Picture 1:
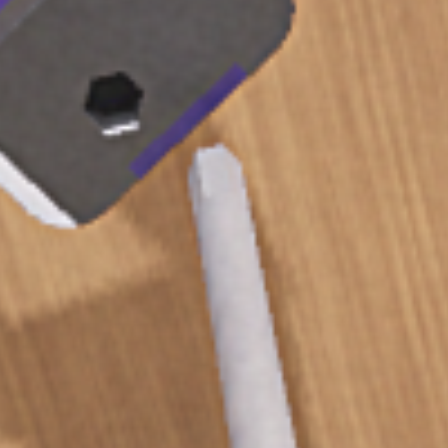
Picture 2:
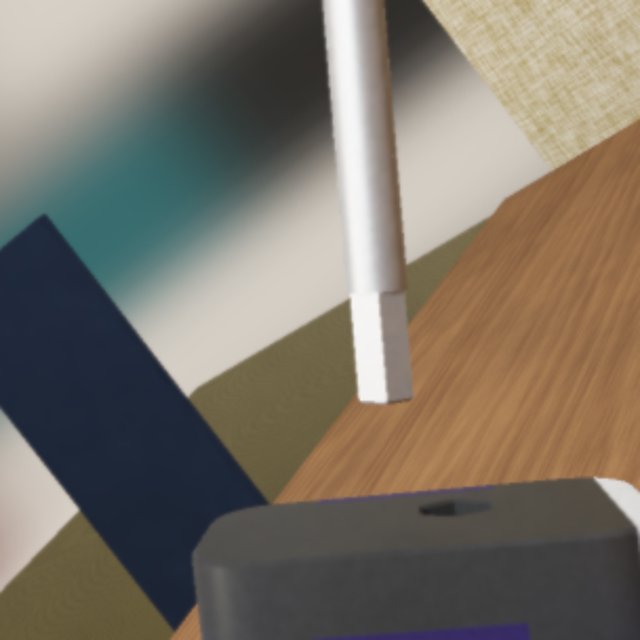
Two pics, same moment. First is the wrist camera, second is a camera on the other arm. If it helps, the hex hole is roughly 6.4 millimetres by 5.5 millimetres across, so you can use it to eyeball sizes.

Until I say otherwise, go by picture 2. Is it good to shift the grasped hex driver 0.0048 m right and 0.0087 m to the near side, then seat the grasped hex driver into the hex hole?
No. Swing the grasped hex driver's tail end 2° left, pivoting on its tip. Then make that move, and guide it straight in.
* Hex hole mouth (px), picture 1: (114, 103)
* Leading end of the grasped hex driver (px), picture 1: (213, 168)
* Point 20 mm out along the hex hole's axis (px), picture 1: (134, 200)
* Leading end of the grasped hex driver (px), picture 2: (386, 400)
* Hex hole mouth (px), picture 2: (455, 507)
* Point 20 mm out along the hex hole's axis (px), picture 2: (426, 267)
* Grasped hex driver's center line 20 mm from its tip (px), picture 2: (368, 181)
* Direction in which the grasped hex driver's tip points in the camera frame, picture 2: [0.08, 1.00, -0.02]
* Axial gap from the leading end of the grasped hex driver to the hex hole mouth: 0.0082 m
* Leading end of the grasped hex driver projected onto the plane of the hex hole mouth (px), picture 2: (397, 490)
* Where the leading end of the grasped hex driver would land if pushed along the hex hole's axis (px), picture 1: (203, 130)
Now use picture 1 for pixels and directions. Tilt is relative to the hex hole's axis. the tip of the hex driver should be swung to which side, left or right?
left
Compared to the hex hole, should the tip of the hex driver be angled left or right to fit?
Left.
